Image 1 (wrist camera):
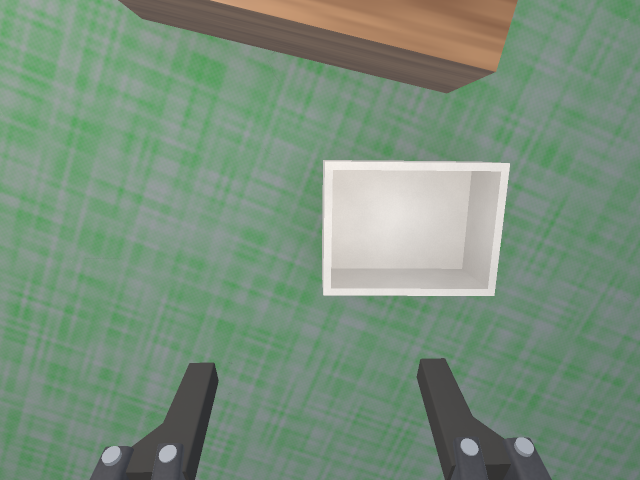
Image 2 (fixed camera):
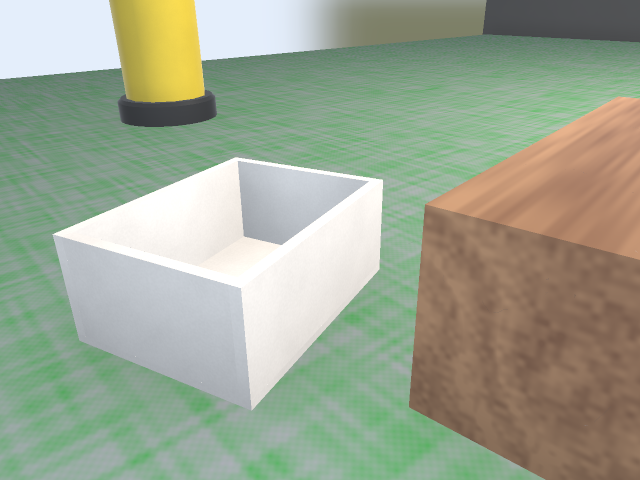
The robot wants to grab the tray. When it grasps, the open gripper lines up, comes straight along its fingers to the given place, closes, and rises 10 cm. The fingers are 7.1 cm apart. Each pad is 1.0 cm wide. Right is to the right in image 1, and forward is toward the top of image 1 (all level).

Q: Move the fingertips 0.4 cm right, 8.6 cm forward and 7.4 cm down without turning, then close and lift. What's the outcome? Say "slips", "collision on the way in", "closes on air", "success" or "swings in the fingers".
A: closes on air

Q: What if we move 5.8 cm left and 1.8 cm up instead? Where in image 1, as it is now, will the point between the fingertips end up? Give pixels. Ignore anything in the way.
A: [127, 404]

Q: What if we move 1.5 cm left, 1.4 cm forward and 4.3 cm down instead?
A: [283, 291]

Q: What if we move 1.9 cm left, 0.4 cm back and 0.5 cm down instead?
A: [267, 373]
